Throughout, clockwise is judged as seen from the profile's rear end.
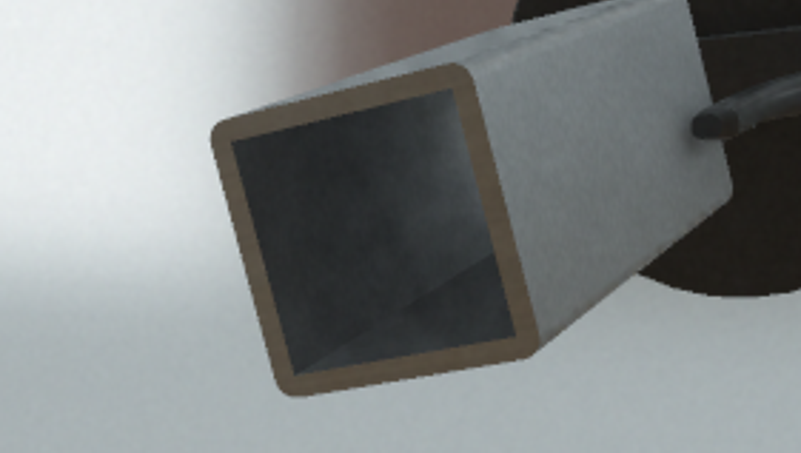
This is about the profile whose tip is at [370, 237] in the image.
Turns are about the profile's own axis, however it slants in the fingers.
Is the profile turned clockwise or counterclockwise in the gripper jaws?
Clockwise
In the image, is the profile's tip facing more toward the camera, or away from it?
Toward
